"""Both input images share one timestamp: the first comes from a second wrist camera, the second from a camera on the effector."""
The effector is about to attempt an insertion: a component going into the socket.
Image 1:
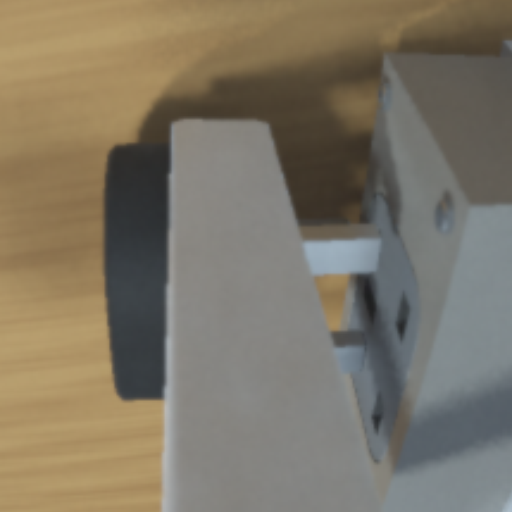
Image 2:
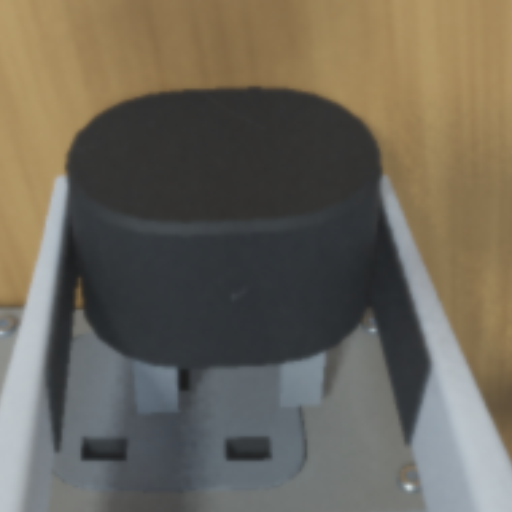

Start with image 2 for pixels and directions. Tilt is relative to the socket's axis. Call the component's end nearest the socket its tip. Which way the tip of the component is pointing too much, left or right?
It points too much to the right.
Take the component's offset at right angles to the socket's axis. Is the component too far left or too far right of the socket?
right
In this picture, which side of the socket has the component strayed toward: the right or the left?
It has strayed toward the right.
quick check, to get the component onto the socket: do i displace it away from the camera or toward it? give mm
toward the camera, 7.4 mm
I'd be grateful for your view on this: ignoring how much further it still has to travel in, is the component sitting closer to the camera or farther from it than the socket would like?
farther
